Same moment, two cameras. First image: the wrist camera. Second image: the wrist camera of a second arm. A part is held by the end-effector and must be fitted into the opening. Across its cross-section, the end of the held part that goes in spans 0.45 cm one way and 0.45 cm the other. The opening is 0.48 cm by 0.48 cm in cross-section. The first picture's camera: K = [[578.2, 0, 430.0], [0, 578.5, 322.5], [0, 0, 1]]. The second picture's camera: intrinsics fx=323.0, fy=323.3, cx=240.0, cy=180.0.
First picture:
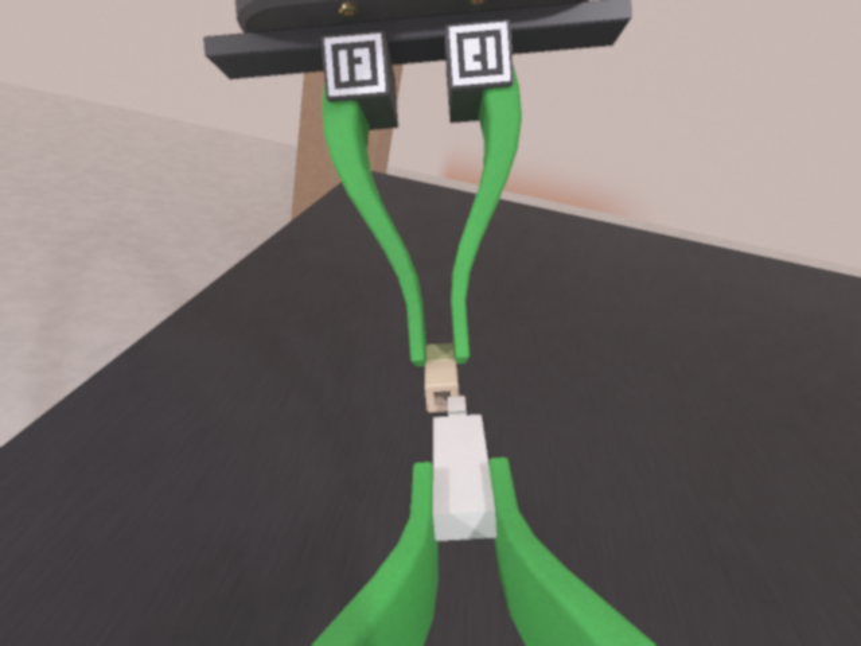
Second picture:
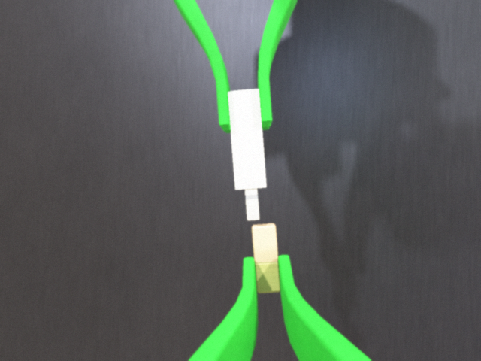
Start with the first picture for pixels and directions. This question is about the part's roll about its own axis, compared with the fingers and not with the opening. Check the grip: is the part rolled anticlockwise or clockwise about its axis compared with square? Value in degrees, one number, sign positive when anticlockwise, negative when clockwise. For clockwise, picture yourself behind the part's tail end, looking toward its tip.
0
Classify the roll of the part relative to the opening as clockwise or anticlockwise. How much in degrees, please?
0°
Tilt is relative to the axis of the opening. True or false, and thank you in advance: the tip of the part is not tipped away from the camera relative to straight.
False
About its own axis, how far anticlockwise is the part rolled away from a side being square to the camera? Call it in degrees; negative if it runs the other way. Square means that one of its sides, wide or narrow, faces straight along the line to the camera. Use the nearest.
0
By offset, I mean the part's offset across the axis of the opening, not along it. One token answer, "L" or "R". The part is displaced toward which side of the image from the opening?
R
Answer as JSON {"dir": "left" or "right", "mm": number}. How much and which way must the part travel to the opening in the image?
{"dir": "left", "mm": 3.7}
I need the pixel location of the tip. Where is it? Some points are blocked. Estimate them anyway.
[456, 403]
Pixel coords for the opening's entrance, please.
[442, 398]
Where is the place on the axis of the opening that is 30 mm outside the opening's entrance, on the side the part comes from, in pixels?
[445, 470]
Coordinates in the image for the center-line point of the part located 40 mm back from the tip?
[462, 495]
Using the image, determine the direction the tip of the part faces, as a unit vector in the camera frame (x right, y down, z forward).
[0.01, -0.34, 0.94]
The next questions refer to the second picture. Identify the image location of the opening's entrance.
[263, 225]
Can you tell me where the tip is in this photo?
[253, 219]
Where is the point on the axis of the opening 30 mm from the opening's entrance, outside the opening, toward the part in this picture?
[257, 148]
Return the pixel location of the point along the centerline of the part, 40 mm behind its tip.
[245, 116]
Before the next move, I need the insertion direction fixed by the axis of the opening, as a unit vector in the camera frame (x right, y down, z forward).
[0.08, 1.00, -0.04]
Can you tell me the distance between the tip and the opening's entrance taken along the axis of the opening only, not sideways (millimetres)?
2.7 mm
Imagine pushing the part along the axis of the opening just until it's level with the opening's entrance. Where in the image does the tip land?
[254, 225]
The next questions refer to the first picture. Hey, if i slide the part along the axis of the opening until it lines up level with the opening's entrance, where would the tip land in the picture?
[456, 398]
